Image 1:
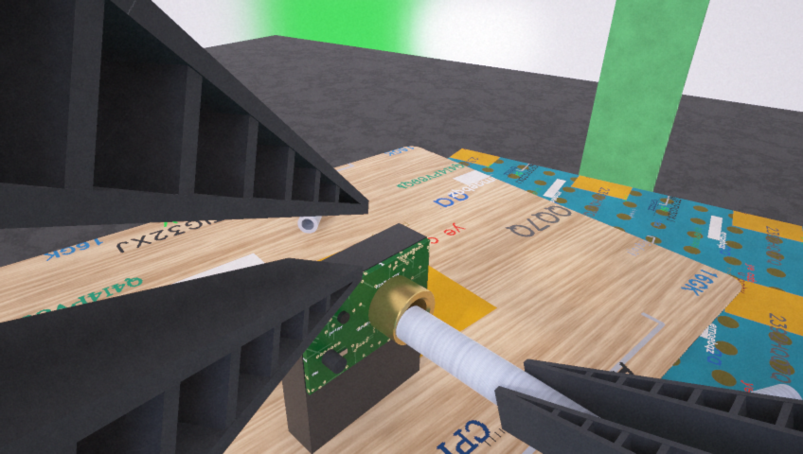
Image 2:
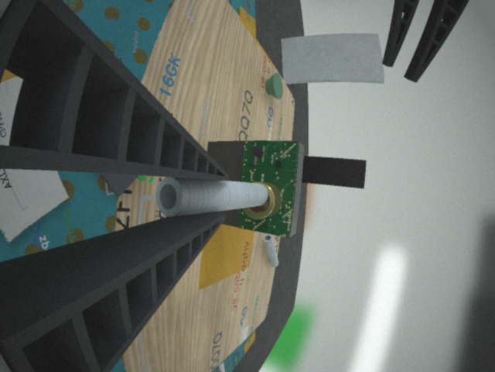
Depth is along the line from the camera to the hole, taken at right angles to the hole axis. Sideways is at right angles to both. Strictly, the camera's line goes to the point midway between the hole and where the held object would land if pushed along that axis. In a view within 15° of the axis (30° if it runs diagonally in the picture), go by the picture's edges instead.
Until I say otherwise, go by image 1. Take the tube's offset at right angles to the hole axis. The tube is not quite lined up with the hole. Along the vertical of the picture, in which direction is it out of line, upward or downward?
Downward

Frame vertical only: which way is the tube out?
Toward the bottom

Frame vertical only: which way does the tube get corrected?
Toward the top

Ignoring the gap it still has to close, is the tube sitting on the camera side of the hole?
Yes

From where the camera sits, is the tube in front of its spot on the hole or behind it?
in front
